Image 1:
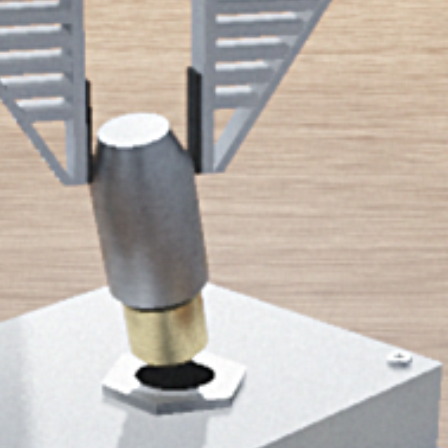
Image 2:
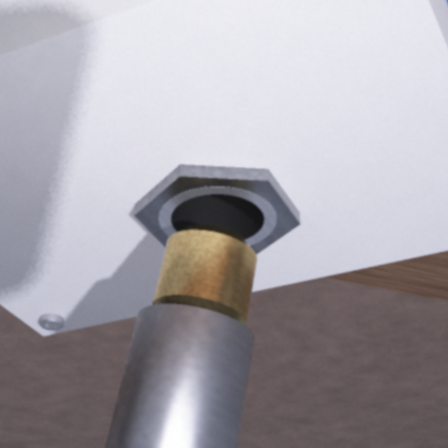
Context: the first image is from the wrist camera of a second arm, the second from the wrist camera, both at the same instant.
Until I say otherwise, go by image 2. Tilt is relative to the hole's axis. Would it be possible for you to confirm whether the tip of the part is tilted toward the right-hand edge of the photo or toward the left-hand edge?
It is tilted toward the right-hand edge.
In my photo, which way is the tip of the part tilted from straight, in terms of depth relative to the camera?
Toward the camera
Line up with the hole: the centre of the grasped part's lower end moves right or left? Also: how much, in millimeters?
0 mm
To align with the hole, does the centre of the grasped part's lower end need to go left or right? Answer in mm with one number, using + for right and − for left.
0
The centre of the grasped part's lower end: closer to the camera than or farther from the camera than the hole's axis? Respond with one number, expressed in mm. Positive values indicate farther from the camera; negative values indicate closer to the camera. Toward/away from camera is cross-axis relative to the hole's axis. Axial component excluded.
-1
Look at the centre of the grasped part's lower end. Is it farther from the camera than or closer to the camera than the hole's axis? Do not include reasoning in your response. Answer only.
closer
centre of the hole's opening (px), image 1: [175, 374]
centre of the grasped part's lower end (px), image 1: [171, 352]
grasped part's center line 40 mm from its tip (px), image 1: [134, 136]
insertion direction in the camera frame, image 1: [-0.04, 0.90, 0.44]
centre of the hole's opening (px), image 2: [217, 220]
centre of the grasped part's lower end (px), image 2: [214, 239]
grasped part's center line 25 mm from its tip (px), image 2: [179, 406]
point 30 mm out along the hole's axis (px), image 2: [217, 413]
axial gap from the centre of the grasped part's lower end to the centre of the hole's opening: 4 mm
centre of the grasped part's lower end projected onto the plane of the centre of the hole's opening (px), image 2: [214, 217]
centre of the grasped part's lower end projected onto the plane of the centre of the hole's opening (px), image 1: [171, 373]
